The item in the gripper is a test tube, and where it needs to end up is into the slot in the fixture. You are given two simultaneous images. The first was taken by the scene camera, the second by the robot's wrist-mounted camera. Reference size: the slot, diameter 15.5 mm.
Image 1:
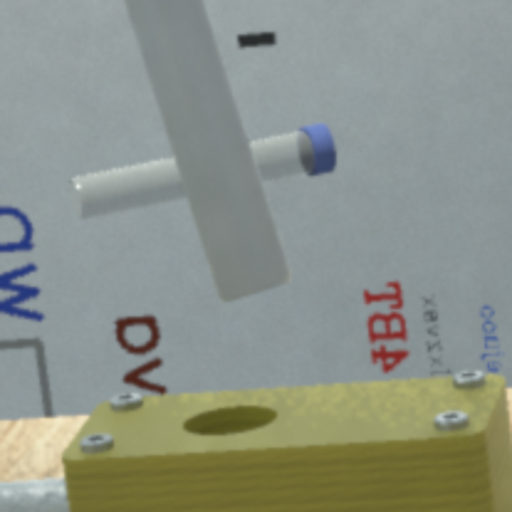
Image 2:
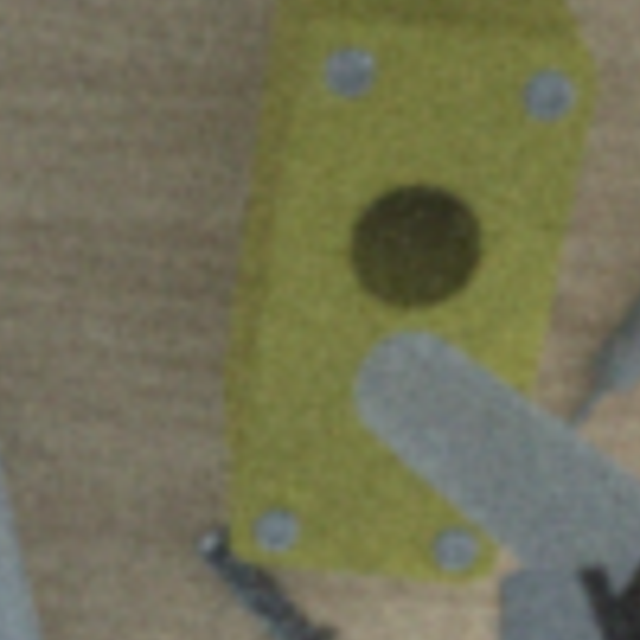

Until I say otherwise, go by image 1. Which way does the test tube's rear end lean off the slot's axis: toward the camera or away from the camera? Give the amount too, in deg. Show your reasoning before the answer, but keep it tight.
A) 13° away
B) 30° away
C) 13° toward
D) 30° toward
If it were straight, the test tube would be seen about 75° from end-on
It's seen about 88° from end-on
Its rear end leans 88 - 75 = 13° away from the camera, so its tip points toward the camera
So: A

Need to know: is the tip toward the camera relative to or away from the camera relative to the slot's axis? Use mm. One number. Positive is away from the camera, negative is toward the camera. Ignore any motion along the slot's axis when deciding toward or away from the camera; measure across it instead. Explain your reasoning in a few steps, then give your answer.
Image 1: tip at [257, 291], slot at [230, 420]
Image 2: tip at [407, 386], slot at [415, 248]
Let g be the gap along the axis, d the offset away from image 1's camera, and s the offset to the right in image 1
s ≈ 7.0 mm
In image 1 it looks 19.6 mm out along the axis: 0.96 g + 0.28 d = 19.6
In image 2 it looks -4.1 mm across the axis (right is positive): 0.99 d - 0.15 s = -4.1
Solving: g = 21.3 mm, d = -3.1 mm
So: -3.1

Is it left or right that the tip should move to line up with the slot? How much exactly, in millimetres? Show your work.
Tip at [257, 291], slot at [230, 420]
Gap along the axis ≈ 21.3 mm
Pushed straight in, it lands at [274, 420]
Its miss has a component of 43.7 px right
Scale that way ≈ 6.24 px/mm
Offset = 43.7 / 6.24 = 7.0 mm
So: left, 7.0 mm

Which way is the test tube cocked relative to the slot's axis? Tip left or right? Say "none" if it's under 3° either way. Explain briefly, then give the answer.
Tip at [257, 291]
30 mm back along its center line: [199, 112]
If it were straight, that would be at [233, 108]
The difference has a component of 34.0 px left
At about 6.3 px/mm, that's 34.0 / 6.3 = 5.4 mm
Its rear end leans asin(5.4 / 30) = 10° that way, so its tip points right
So: right
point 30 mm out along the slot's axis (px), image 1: [206, 240]
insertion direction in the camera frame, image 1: [0.13, 0.98, 0.16]
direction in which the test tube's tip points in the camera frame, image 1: [0.30, 0.95, -0.07]
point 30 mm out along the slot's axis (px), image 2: [440, 358]
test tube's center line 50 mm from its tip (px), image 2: [569, 513]
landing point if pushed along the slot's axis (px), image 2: [392, 307]

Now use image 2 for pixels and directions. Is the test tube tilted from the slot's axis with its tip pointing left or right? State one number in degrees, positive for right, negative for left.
-14

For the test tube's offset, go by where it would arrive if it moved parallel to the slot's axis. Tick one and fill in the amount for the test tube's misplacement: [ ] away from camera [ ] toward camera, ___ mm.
Away from camera, 6.5 mm

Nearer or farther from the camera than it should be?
farther
